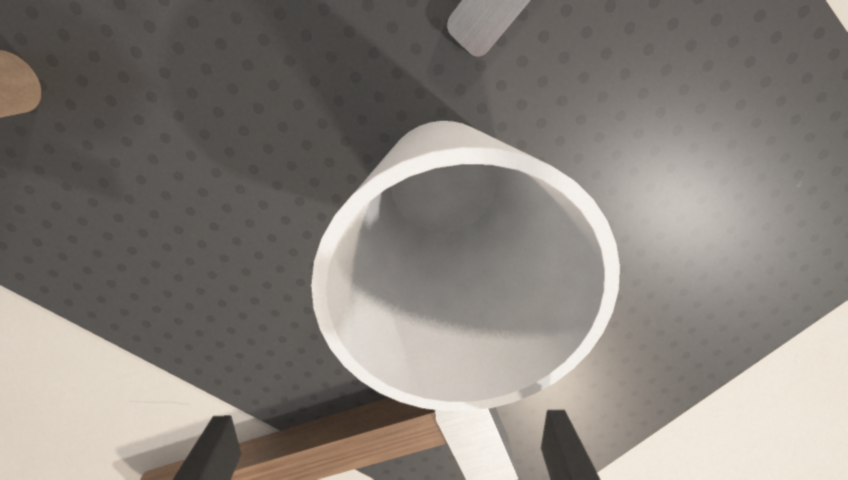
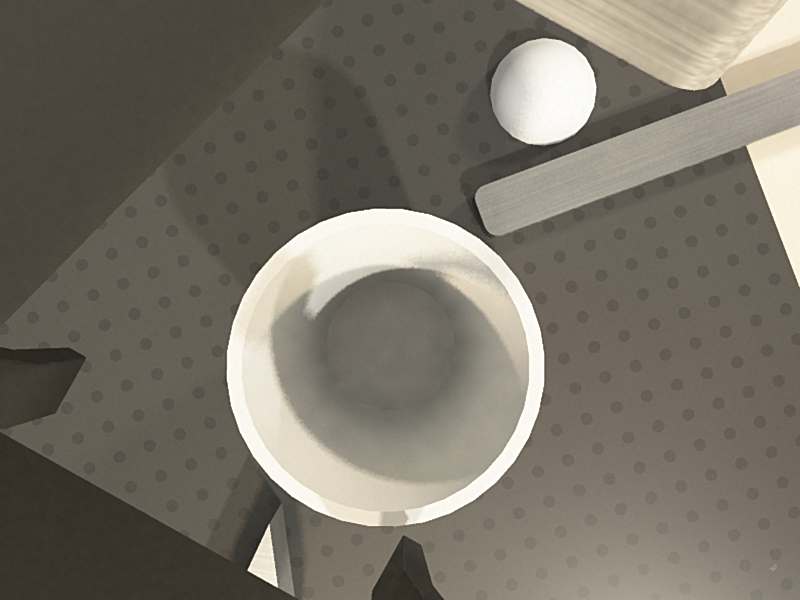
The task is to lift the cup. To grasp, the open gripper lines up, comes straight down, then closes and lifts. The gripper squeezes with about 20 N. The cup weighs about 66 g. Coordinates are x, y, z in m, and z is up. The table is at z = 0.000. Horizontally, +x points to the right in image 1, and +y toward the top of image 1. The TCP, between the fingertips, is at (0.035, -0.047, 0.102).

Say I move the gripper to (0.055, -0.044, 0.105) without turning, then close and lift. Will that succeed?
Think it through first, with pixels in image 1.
Open fingertips: (305, 438) and (620, 432)
Their height above the table: 0.105 m
Way in: clear.
Between the pads: nothing. They close 0.010 m short of it.
Answer: No
